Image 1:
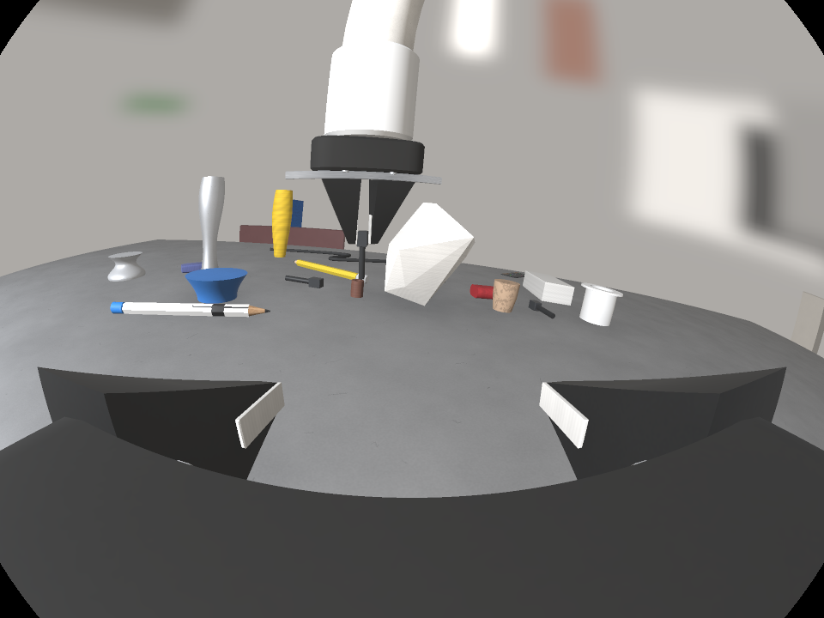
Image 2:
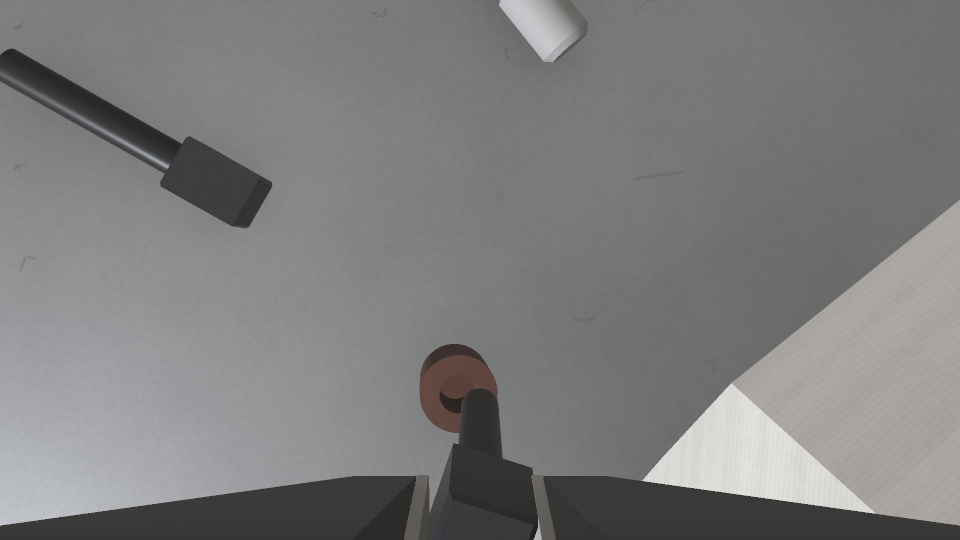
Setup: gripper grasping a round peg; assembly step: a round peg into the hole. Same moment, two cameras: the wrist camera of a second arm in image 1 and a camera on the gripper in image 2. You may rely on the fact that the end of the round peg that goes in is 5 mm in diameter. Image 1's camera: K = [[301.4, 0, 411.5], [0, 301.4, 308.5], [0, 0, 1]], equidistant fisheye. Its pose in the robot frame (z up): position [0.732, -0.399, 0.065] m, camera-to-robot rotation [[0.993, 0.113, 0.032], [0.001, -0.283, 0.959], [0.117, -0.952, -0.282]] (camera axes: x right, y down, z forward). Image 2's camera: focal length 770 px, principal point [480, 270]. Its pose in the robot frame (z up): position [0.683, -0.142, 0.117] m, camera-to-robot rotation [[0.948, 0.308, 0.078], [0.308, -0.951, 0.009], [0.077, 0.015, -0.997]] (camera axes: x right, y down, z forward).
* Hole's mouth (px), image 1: [357, 280]
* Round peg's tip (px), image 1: [361, 278]
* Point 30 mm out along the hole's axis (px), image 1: [360, 243]
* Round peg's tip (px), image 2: [479, 406]
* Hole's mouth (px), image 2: [458, 394]
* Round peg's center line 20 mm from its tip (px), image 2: [479, 462]
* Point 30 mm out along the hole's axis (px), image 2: [474, 449]
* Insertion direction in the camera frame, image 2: [-0.08, -0.02, 1.00]
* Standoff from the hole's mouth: 1.7 mm
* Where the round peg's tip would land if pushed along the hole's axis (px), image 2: [478, 404]
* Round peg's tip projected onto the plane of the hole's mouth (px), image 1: [361, 280]
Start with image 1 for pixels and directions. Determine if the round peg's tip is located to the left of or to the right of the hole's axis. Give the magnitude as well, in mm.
Right, 2.9 mm
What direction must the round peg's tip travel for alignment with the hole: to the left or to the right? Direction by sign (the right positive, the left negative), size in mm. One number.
-2.9
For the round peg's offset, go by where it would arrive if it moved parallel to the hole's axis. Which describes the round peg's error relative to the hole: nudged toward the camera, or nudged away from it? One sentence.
It's nudged toward the camera.
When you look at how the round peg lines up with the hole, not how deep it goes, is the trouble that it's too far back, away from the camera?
No
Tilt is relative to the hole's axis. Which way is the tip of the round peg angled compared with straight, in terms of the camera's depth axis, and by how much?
Away from the camera, 7°
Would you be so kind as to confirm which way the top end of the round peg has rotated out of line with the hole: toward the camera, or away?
Toward
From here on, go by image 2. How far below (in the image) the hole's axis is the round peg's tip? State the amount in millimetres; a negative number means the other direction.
1.4
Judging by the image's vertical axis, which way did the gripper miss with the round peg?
Down
